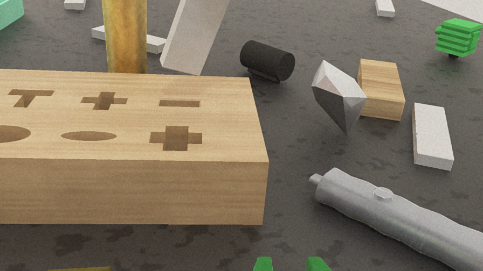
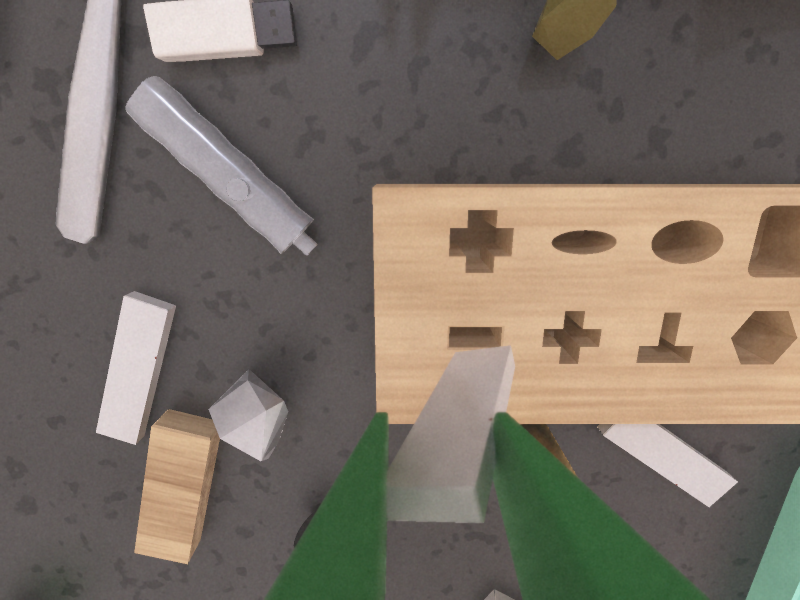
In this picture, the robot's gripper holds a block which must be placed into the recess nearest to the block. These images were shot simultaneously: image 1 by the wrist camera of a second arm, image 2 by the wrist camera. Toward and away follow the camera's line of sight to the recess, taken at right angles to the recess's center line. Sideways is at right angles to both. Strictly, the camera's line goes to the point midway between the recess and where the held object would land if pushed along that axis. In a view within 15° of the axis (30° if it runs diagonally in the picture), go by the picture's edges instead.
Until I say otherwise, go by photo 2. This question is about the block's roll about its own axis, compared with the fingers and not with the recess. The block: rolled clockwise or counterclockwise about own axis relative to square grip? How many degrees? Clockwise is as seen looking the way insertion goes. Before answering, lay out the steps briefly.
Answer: Across its tip, its midline runs from [457, 361] to [513, 355]
Square in the fingers, that would run from [457, 355] to [513, 362]
So it's rolled about 15° counterclockwise
So: Counterclockwise, 15°

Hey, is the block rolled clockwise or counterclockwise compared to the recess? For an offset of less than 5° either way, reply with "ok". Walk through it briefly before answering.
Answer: Across its tip, its midline runs from [457, 361] to [513, 355]
Matched to the recess, that would run from [457, 355] to [513, 362]
So it's rolled about 15° counterclockwise
So: Counterclockwise

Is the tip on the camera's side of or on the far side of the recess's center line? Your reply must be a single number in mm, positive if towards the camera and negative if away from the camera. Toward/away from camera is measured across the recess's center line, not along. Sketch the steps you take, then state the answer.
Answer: Photo 2: tip at [484, 358], recess at [475, 338]
Photo 1: tip at [179, 68], recess at [179, 102]
Let g be the gap along the axis, d the offset away from photo 2's camera, and s the offset to the right in photo 2
s ≈ 0.0 mm
In photo 2 it looks 6.8 mm out along the axis: 0.41 g + 0.91 d = 6.8
In photo 1 it looks 14.7 mm out along the axis: 0.91 g + 0.38 d - 0.16 s = 14.7
Solving: g = 16.1 mm, d = 0.2 mm
So: -0.2

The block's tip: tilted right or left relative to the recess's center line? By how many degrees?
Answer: Right, 16°

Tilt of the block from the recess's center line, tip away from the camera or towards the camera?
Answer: Away

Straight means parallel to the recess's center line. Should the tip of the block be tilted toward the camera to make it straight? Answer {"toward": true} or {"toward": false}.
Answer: {"toward": true}

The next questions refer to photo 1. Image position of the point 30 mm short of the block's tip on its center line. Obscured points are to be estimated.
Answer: [204, 3]

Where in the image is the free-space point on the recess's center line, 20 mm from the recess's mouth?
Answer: [179, 59]

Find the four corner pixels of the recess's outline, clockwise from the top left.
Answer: [159, 98], [199, 99], [199, 106], [158, 105]

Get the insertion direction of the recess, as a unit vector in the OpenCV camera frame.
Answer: [-0.07, 0.88, 0.47]

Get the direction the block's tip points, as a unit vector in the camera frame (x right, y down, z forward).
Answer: [-0.39, 0.81, 0.45]

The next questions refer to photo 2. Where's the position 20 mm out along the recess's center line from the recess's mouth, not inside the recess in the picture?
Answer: [487, 363]

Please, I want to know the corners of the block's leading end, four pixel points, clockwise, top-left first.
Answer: [455, 351], [510, 344], [515, 365], [460, 371]

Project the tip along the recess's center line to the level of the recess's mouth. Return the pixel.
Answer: [475, 338]

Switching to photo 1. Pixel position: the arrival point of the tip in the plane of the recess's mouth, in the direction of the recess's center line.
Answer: [179, 102]

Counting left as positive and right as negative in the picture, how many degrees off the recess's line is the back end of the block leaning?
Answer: -19°

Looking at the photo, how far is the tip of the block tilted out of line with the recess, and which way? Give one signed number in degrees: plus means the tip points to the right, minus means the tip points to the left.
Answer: -19°
